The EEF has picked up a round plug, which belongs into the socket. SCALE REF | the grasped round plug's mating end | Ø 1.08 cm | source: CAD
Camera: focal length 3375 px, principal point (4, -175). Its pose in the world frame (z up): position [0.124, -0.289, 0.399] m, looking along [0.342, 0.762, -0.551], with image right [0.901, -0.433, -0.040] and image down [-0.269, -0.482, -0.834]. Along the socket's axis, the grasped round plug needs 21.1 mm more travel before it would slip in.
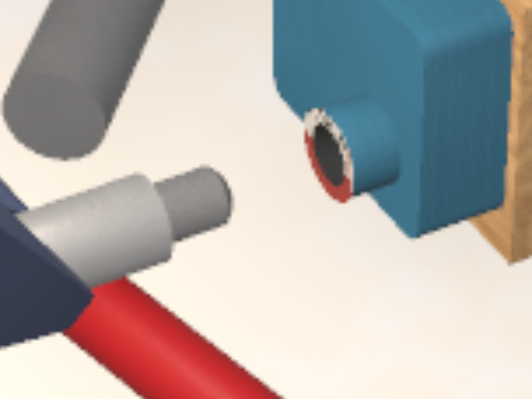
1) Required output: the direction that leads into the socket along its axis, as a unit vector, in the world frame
[1.00, 0.00, 0.00]
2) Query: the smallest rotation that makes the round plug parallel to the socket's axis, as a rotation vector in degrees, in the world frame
[0, 0, 0]
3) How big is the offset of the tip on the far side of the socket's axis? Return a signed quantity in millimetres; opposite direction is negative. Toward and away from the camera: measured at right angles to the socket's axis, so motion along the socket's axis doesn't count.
0.1
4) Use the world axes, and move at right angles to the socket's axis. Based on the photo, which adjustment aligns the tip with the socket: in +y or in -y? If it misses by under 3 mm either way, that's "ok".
ok
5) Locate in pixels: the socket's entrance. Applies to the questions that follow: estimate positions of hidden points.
(328, 155)
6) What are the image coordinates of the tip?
(222, 192)
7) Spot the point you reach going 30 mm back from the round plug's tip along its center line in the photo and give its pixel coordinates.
(67, 246)
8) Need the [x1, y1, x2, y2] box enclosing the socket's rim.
[312, 124, 345, 186]
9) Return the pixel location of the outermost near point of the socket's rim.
(341, 150)
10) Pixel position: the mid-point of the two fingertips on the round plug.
(51, 270)
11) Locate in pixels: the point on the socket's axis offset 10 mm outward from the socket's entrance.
(278, 172)
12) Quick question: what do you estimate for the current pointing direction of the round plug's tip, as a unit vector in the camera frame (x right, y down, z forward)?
[0.90, -0.27, 0.34]
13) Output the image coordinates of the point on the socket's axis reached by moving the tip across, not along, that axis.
(222, 192)
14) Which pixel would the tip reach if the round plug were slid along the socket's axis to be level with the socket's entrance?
(328, 155)
